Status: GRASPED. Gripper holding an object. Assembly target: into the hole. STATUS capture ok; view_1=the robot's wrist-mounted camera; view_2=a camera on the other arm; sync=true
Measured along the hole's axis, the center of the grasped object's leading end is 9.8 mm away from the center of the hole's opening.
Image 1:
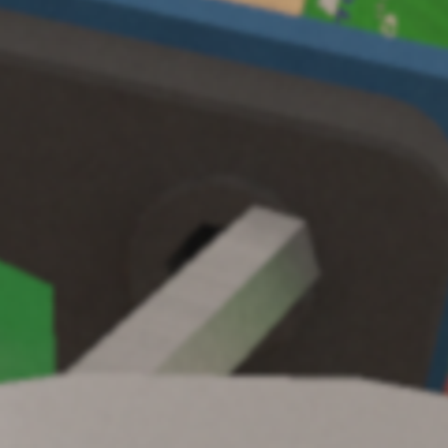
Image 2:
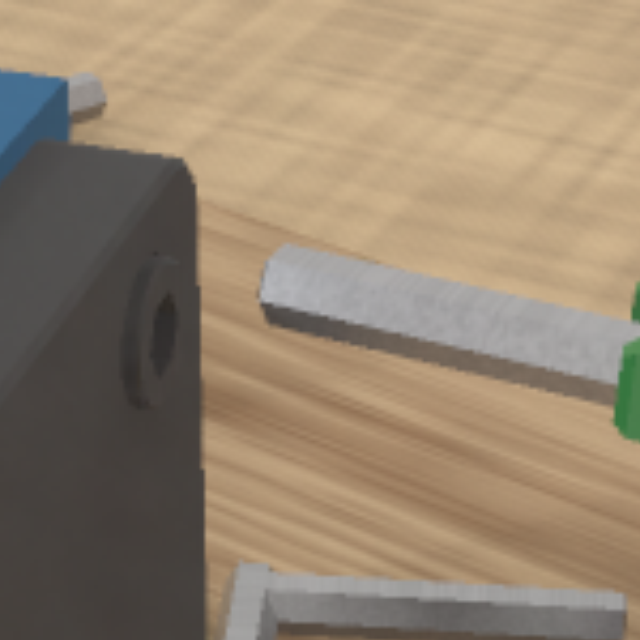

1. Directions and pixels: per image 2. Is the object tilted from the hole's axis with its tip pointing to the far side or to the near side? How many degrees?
9° to the far side
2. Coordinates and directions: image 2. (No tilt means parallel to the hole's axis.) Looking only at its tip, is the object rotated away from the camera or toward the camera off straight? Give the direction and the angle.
Away from the camera, 9°
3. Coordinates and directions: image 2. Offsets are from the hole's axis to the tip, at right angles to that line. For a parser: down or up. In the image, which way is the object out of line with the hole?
up
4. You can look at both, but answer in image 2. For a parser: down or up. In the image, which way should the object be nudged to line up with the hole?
down
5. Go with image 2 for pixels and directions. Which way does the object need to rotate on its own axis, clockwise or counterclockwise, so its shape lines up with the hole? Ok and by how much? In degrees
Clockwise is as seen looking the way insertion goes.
2° counterclockwise
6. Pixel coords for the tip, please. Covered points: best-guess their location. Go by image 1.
(270, 256)
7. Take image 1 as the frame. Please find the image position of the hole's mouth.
(219, 274)
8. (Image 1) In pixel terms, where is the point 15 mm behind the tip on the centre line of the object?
(216, 309)
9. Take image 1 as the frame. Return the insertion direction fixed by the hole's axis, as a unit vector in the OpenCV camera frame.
[0.10, -0.13, 0.99]
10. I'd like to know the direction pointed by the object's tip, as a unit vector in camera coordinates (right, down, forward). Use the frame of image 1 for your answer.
[0.26, -0.08, 0.96]
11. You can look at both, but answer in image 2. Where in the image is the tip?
(272, 283)
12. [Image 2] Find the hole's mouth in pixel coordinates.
(164, 335)
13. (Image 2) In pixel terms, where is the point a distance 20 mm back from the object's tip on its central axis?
(469, 329)
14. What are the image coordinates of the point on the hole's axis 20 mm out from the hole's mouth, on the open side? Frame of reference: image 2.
(366, 367)
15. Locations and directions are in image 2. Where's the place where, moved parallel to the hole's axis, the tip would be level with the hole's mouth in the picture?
(173, 268)
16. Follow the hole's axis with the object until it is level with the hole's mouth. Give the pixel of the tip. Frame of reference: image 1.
(279, 218)
